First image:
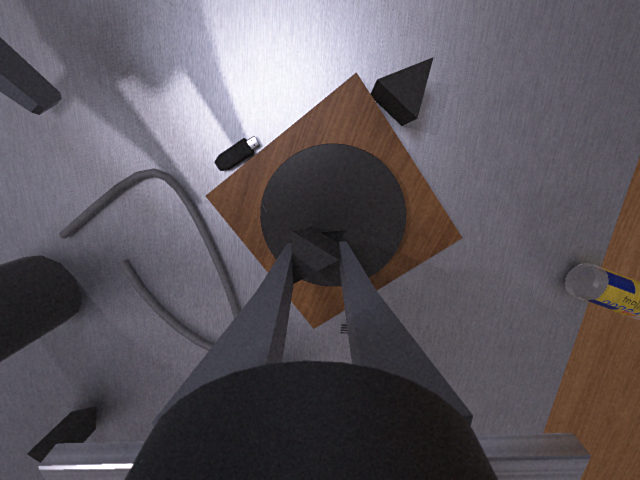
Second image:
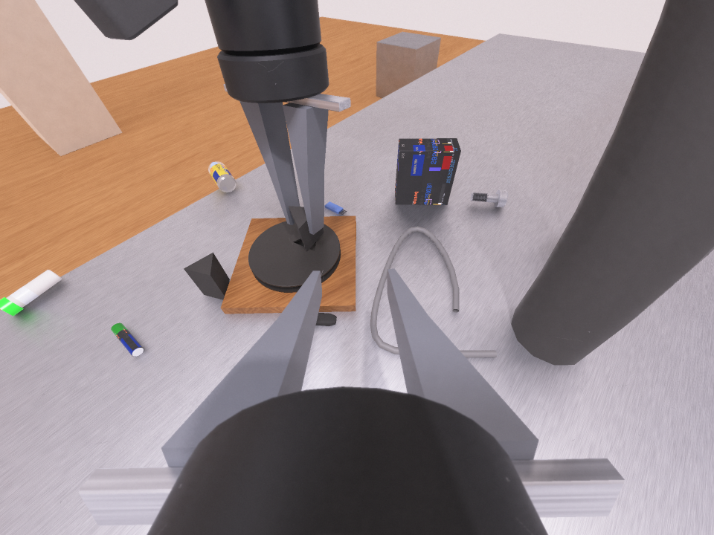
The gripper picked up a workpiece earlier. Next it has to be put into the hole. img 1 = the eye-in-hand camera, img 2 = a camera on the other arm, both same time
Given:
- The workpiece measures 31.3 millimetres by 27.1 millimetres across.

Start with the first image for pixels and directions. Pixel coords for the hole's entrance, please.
[325, 244]

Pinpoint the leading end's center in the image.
[323, 248]

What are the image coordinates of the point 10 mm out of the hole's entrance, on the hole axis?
[324, 248]

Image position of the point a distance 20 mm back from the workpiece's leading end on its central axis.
[317, 252]

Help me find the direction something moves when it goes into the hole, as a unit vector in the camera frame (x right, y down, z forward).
[0.07, -0.28, 0.96]

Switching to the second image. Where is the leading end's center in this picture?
[309, 238]

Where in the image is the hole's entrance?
[308, 241]

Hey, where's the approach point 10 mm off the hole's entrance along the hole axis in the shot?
[306, 235]

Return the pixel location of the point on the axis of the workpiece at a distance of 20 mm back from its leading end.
[306, 228]

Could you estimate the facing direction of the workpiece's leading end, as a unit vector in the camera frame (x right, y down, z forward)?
[0.02, 0.45, 0.89]

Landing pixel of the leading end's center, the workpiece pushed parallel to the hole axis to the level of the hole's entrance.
[310, 240]

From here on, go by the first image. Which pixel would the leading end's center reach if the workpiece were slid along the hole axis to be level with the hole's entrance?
[323, 246]

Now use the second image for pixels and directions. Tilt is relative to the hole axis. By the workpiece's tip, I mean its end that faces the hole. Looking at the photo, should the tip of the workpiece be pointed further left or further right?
It should be pointed further left.

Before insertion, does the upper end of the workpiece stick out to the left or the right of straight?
left

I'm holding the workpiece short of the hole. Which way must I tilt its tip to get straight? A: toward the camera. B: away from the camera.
A

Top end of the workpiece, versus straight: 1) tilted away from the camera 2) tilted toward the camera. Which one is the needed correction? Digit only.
1

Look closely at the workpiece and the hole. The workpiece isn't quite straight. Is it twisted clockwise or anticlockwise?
clockwise

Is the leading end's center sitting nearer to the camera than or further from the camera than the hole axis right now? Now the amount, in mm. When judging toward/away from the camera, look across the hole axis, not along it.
further, 0.3 mm

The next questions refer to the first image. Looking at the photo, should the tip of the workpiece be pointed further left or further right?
It should be pointed further left.

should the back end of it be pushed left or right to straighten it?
right
